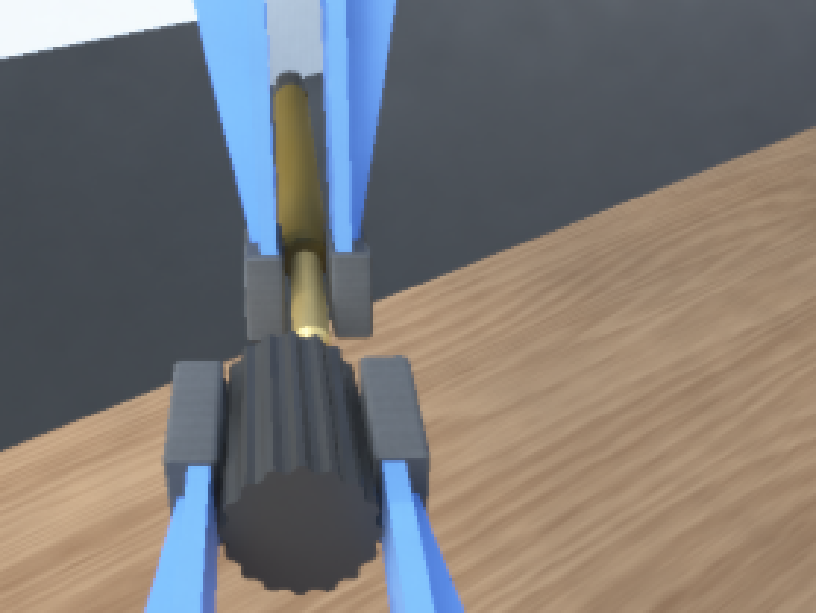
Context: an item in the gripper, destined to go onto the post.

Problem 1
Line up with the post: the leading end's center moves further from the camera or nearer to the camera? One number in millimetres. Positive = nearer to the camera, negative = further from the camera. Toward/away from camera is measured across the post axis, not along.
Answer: -2.4
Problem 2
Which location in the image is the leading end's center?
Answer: (291, 386)
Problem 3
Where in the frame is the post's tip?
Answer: (312, 348)
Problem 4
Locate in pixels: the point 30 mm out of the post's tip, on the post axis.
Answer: (326, 519)
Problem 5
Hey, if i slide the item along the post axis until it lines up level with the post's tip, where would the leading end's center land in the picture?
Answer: (289, 336)
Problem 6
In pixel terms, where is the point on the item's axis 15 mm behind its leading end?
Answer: (297, 475)
